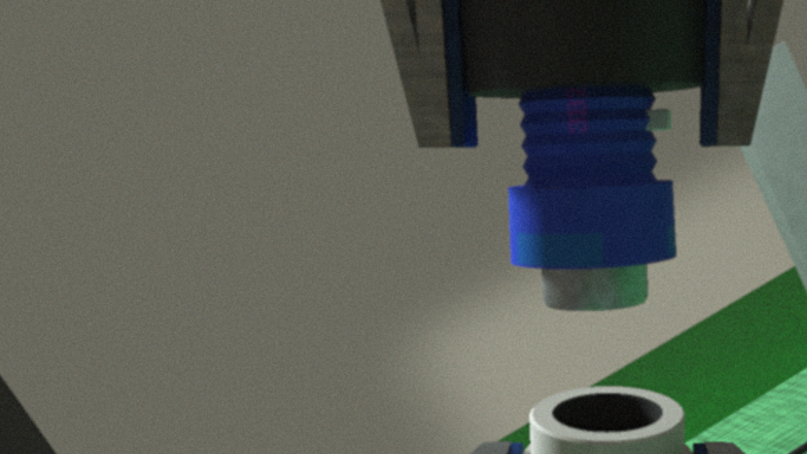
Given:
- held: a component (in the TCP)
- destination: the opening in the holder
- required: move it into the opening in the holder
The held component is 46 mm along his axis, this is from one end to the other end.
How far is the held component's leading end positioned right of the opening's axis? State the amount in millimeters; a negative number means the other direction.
-1.6
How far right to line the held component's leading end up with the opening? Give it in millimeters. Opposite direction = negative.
1.6
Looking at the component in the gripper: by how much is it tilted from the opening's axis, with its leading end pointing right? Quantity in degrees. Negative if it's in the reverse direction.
2
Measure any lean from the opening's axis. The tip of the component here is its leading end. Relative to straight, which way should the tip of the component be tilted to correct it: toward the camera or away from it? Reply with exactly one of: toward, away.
away
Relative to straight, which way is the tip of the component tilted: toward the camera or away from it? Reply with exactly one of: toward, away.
toward
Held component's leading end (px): [595, 302]
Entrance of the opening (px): [607, 411]
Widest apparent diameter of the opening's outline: 105 px
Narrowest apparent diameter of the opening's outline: 38 px
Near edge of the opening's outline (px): [607, 431]
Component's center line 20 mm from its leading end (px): [589, 161]
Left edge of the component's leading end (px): [546, 304]
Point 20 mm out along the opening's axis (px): [606, 284]
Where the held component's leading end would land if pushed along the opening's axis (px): [596, 412]
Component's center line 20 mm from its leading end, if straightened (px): [594, 162]
